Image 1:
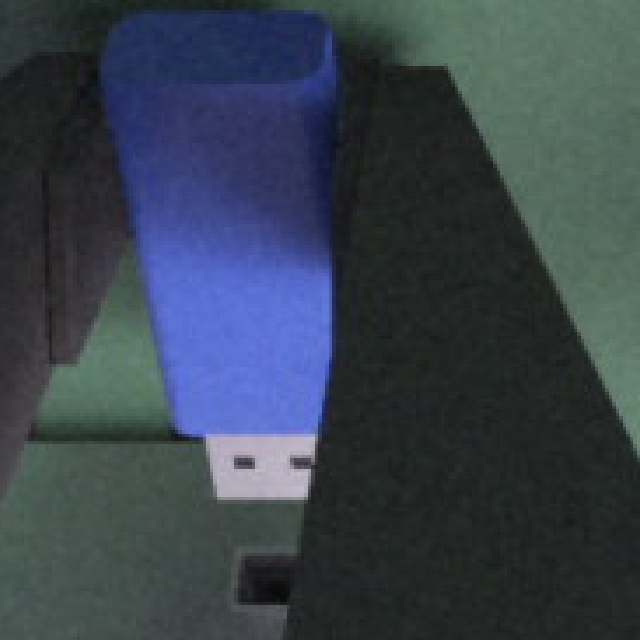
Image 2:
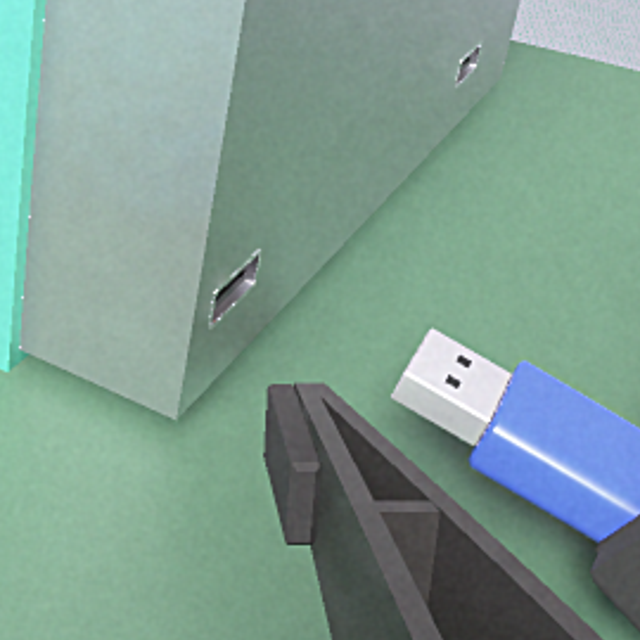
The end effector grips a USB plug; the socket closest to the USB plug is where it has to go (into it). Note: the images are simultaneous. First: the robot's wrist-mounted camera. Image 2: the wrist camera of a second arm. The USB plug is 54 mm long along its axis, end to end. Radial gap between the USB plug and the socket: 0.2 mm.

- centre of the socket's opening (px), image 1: (296, 579)
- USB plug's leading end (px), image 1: (282, 477)
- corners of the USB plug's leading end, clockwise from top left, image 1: (224, 454), (346, 455), (342, 500), (215, 499)
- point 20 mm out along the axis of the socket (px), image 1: (285, 497)
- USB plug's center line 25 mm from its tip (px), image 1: (254, 299)
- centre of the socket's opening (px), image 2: (235, 288)
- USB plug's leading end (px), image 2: (411, 361)
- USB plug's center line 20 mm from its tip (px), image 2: (550, 442)
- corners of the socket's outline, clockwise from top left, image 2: (216, 293), (259, 252), (253, 283), (210, 325)
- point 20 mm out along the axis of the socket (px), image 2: (376, 347)
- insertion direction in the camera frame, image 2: [-0.85, -0.41, 0.34]
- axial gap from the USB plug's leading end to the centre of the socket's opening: 24.7 mm
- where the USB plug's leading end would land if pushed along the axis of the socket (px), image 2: (235, 287)
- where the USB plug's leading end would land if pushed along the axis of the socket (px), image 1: (296, 580)

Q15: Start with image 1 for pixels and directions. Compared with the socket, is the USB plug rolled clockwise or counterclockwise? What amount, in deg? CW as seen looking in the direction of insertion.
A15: 2° clockwise

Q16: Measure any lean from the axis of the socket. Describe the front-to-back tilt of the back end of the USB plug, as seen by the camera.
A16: Leaning away from the camera

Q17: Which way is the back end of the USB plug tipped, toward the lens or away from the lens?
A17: Away from the lens

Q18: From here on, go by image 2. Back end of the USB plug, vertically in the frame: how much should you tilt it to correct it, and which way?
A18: 6°, up

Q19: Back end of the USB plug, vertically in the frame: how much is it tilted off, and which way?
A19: 6°, down
